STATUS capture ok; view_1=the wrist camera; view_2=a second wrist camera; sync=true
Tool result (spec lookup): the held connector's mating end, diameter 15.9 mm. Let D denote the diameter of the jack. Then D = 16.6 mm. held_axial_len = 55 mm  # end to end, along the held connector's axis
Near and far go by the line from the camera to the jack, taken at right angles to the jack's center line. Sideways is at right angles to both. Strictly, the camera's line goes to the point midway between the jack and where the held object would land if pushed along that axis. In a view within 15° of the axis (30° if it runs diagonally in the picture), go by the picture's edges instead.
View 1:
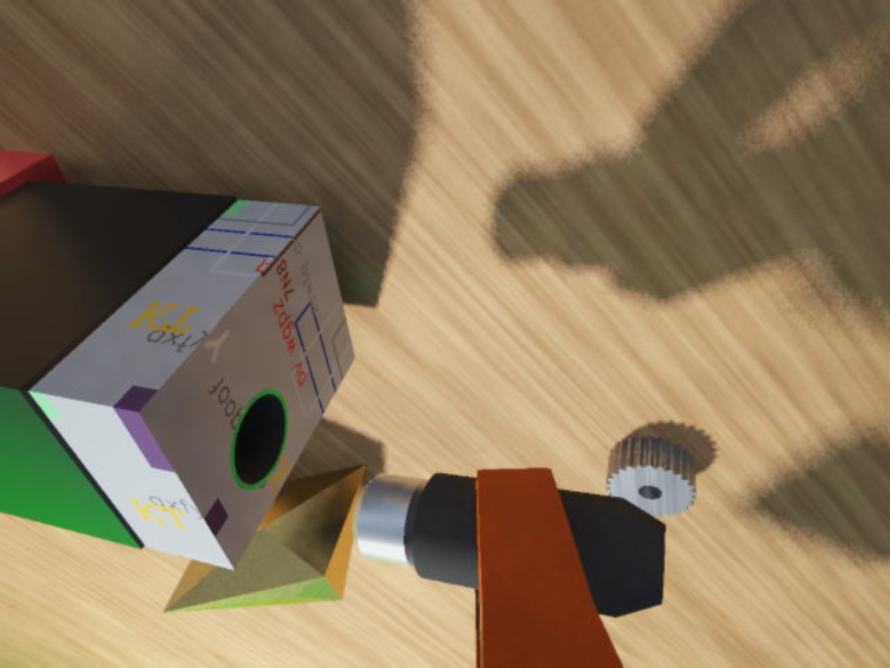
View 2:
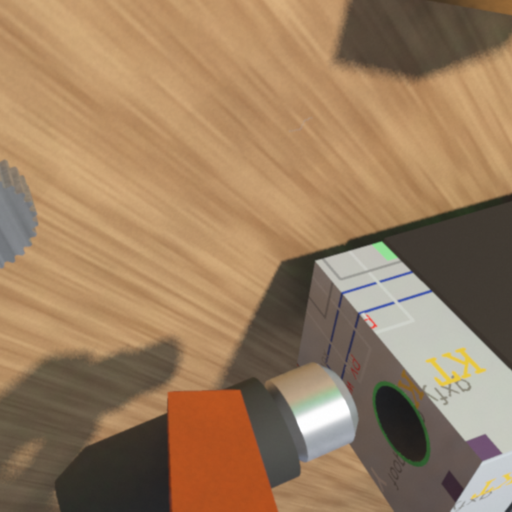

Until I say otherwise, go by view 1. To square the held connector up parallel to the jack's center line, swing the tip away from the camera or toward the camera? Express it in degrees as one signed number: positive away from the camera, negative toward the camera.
-6
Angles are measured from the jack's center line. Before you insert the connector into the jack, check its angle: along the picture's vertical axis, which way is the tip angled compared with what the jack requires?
Down
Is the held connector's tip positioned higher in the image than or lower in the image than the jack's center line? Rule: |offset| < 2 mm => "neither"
Lower
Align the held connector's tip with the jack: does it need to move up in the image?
Yes
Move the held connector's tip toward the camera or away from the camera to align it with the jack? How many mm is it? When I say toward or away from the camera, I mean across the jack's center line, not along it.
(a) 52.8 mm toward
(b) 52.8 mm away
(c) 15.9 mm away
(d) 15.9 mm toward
d
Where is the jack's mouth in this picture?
(261, 438)
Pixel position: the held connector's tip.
(366, 512)
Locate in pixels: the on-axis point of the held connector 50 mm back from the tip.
(632, 558)
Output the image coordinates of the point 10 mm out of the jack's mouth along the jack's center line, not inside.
(310, 448)
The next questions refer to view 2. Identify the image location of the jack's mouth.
(399, 423)
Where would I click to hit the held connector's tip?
(340, 397)
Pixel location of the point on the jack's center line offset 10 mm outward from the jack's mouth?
(358, 437)
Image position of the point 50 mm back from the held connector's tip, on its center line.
(93, 503)
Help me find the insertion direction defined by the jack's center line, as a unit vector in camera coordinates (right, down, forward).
[0.95, -0.26, 0.18]
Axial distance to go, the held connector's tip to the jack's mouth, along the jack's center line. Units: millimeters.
17.4 mm
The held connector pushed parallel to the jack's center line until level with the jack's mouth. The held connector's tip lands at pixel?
(419, 370)
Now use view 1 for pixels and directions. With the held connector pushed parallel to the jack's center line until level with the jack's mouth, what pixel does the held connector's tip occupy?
(287, 495)
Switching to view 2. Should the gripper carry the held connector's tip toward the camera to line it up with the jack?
No
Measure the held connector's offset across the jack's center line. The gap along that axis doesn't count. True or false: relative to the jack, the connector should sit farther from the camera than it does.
True
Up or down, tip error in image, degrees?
Up 4°
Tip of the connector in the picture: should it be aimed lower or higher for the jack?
lower
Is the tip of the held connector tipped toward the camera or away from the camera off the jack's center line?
Toward
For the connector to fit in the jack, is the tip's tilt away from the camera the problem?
No
